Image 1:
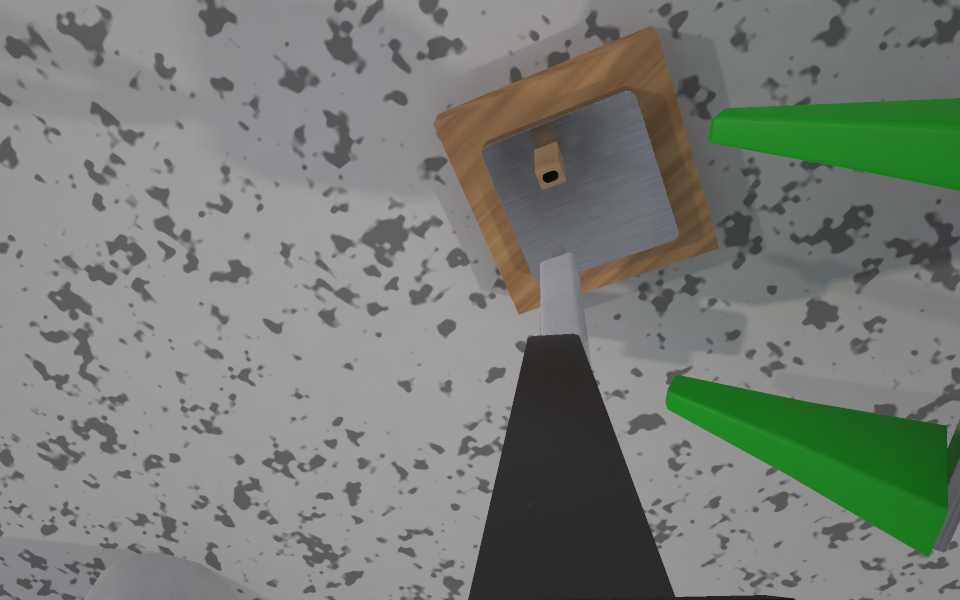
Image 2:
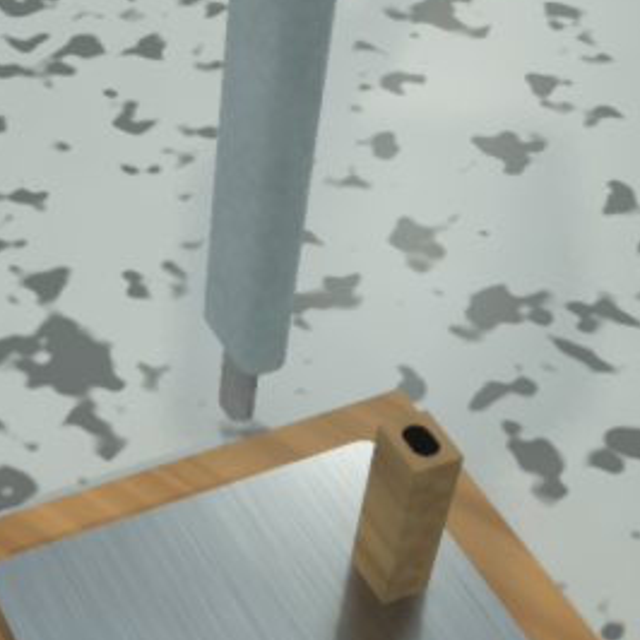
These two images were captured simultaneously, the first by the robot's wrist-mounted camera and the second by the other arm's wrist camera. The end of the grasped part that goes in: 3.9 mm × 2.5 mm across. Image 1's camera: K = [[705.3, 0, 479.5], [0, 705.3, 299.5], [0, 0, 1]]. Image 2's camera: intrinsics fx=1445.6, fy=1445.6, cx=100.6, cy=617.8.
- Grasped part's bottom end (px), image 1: [557, 250]
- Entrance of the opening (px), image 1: [550, 176]
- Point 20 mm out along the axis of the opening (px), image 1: [552, 204]
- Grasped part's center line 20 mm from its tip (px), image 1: [560, 285]
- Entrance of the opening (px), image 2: [420, 440]
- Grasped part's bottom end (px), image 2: [235, 407]
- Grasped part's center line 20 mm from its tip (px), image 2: [256, 219]
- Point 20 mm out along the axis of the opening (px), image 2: [462, 268]
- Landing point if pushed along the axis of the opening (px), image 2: [230, 461]
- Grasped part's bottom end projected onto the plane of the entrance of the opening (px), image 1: [556, 240]

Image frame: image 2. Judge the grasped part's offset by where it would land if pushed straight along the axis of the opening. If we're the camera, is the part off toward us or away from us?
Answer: toward us

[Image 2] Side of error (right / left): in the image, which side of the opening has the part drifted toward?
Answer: Left

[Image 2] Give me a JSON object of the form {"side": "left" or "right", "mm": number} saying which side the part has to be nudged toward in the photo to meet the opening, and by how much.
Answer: {"side": "right", "mm": 17}

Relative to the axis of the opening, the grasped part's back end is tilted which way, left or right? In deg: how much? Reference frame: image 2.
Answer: 1 degree right

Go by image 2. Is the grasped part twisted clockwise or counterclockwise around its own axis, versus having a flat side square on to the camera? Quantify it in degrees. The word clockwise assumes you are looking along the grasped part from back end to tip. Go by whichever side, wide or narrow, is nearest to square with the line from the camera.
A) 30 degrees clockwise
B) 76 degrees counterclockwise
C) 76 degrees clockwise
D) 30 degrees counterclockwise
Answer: D

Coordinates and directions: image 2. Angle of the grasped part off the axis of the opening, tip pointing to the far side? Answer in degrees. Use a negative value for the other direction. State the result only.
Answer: 0

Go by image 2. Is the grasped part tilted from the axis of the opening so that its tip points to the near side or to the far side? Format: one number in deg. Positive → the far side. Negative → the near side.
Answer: 0

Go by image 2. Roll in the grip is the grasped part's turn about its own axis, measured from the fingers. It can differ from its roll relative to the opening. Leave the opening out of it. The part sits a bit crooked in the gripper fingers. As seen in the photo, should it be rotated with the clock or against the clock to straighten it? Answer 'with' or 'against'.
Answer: with

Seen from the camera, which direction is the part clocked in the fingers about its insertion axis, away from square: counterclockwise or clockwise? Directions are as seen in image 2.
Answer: counterclockwise

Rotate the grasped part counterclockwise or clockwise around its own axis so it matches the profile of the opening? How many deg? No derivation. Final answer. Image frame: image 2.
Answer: 0 degrees

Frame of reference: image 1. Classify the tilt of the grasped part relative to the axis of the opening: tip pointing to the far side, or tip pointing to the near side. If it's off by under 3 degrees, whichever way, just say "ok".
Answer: ok

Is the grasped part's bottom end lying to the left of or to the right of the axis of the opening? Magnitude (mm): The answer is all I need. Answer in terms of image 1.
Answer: 0 mm
